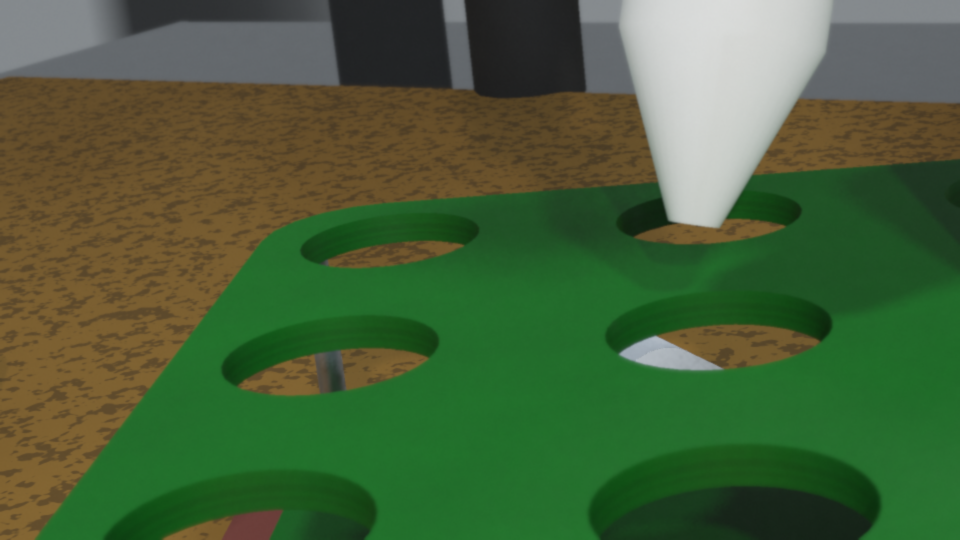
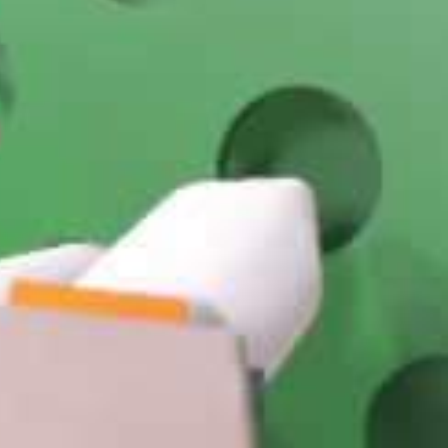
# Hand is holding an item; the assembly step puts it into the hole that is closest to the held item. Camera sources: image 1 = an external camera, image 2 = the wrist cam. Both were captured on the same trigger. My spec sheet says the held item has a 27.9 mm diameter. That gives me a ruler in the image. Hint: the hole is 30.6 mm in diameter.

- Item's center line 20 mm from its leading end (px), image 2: (244, 253)
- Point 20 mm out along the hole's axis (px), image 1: (707, 185)
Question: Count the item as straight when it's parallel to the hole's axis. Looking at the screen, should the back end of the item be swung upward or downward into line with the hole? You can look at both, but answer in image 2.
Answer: upward
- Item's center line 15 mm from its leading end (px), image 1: (710, 114)
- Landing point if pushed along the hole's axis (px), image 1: (700, 316)
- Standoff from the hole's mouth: 13.4 mm
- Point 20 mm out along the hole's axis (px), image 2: (253, 182)
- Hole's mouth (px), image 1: (717, 327)
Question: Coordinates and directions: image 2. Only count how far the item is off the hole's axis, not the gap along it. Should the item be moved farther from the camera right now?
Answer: Yes
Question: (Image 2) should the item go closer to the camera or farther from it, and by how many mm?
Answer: farther from the camera, 3.7 mm
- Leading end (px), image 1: (694, 224)
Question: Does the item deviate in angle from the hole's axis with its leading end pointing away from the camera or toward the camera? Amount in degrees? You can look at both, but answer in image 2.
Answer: Toward, 7 degrees
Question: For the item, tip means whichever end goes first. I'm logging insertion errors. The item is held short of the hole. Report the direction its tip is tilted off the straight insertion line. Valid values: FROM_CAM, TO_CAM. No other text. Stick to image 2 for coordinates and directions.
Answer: TO_CAM
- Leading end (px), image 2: (294, 198)
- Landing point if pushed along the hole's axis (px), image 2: (320, 191)
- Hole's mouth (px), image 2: (296, 174)
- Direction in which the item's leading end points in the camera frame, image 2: [0.48, -0.51, 0.71]
